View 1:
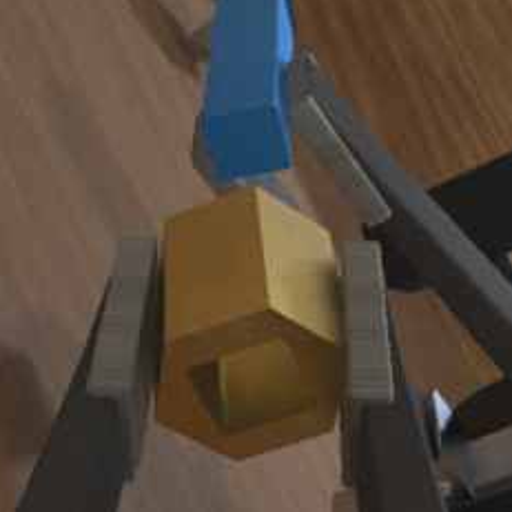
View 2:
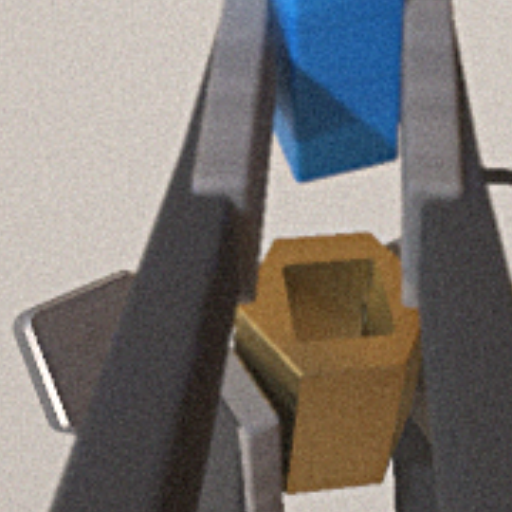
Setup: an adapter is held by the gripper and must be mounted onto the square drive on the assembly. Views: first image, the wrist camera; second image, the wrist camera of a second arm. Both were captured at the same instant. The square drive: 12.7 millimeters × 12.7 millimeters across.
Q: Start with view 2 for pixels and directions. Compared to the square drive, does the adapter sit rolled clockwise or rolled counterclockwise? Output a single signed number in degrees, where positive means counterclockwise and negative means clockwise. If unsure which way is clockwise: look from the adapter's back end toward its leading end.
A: +8

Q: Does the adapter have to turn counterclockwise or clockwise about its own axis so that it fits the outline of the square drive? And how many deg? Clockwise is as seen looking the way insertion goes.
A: Clockwise, 8°

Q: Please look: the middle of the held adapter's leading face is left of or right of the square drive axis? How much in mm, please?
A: Right, 0.6 mm

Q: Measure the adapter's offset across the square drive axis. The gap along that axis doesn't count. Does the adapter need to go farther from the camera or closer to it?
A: Farther from the camera, by 1.7 mm.

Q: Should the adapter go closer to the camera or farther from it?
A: Farther

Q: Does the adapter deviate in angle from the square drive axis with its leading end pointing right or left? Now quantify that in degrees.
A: Right, 6°
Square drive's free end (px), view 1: (246, 143)
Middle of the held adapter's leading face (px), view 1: (240, 261)
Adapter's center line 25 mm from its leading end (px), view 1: (252, 383)
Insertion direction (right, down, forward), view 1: [0.03, -0.63, 0.77]
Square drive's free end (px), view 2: (332, 135)
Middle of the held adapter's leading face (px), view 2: (337, 298)
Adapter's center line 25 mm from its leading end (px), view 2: (320, 413)
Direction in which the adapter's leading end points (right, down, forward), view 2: [0.11, -0.78, -0.62]
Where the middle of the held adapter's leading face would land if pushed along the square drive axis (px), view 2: (337, 146)
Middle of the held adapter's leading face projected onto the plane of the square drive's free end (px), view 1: (248, 153)

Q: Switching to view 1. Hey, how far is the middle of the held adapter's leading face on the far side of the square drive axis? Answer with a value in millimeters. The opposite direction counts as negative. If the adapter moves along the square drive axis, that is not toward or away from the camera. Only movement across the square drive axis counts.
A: +1.8

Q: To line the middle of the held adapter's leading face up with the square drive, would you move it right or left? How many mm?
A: Left, 0.5 mm
